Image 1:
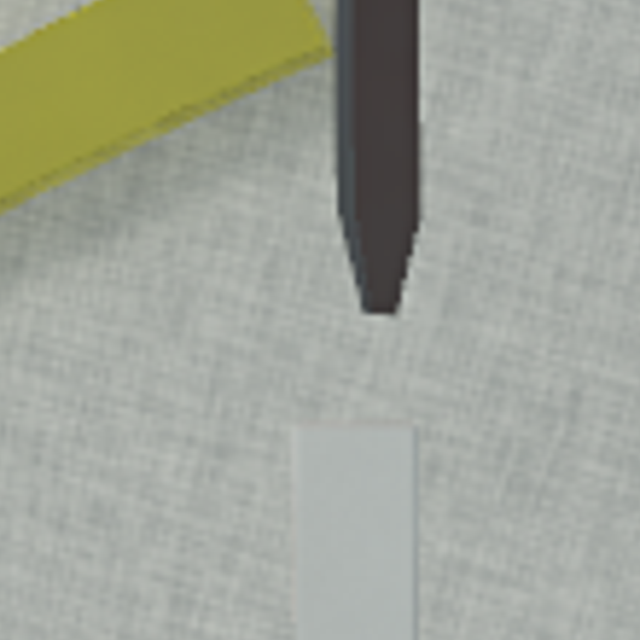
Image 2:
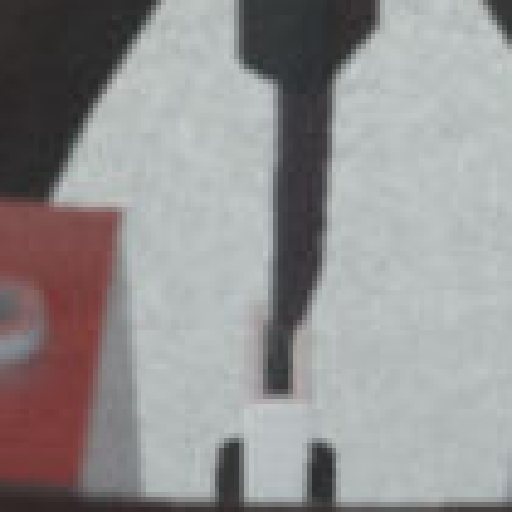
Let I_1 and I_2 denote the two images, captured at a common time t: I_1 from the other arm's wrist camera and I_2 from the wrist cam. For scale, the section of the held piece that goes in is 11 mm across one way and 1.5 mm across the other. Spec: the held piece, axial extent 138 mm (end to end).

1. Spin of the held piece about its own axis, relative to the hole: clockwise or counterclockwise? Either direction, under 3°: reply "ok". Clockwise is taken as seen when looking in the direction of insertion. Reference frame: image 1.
clockwise
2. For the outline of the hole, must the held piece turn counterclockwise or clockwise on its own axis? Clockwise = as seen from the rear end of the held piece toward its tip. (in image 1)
counterclockwise
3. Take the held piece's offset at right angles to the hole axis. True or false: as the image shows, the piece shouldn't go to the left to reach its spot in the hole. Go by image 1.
False
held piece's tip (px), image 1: (380, 314)
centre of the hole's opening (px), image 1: (353, 425)
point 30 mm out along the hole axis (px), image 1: (349, 54)
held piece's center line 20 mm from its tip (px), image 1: (379, 62)
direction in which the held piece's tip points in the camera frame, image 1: [0.00, 0.98, 0.21]
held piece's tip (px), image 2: (295, 327)
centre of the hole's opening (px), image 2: (279, 353)
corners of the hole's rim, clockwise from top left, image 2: (265, 316), (294, 317), (293, 392), (263, 391)
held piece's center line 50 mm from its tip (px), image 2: (308, 56)
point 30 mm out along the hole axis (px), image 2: (282, 207)
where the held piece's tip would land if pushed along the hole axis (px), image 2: (294, 366)
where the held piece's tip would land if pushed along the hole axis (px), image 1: (381, 424)
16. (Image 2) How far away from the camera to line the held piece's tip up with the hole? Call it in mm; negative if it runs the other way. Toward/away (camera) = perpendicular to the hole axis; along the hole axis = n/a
+2.1
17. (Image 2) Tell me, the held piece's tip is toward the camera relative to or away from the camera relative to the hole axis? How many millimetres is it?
toward, 2.1 mm
